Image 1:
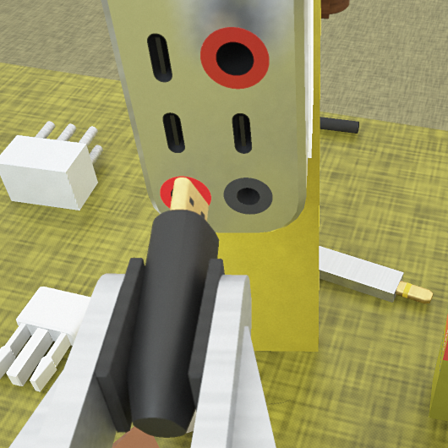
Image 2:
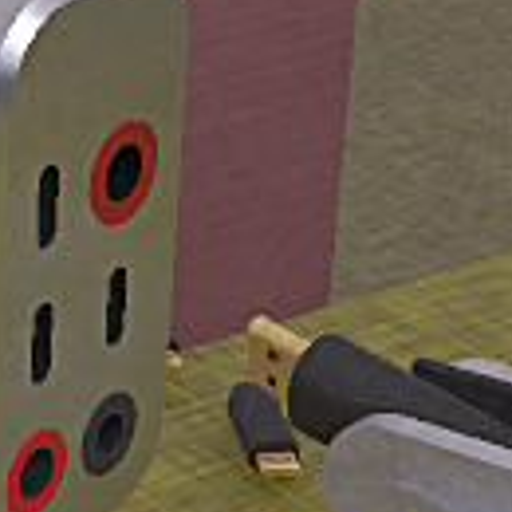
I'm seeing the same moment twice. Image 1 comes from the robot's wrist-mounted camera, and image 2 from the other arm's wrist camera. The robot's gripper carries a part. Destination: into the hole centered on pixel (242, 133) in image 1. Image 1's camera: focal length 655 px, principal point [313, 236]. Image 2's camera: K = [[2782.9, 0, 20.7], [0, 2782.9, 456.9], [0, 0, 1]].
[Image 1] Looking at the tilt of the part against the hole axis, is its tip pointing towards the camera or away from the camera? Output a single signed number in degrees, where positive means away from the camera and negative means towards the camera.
-9

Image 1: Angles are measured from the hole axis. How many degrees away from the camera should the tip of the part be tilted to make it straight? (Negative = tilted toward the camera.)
9°

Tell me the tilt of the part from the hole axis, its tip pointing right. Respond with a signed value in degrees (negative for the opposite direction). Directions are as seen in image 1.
-3

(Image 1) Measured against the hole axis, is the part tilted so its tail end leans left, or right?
Right

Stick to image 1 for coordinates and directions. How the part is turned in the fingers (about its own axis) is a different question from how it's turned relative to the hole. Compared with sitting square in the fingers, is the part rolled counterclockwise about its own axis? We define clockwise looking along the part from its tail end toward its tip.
Yes

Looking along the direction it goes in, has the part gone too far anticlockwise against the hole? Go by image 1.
Yes

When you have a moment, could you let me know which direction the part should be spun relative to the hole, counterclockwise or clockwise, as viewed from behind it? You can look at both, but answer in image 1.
Clockwise

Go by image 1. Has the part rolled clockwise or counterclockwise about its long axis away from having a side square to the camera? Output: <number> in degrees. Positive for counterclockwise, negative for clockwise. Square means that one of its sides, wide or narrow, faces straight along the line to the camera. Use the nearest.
32

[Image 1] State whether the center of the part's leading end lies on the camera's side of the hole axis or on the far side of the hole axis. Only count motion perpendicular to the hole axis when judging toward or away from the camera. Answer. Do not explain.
Camera's side

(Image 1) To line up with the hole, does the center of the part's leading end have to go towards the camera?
No
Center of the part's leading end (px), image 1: [192, 193]
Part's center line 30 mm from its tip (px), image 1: [166, 377]
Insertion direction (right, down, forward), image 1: [0.02, -0.71, 0.70]
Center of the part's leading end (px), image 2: [253, 346]
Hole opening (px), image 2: [116, 306]
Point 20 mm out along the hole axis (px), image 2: [272, 364]
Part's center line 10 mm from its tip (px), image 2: [335, 392]
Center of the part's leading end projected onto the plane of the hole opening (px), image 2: [86, 284]
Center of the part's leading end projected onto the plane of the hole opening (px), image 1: [209, 113]

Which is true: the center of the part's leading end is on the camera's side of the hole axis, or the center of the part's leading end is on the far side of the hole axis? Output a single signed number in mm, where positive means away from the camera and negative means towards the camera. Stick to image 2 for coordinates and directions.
-6.8

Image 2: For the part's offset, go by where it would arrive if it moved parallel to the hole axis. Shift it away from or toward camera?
Away
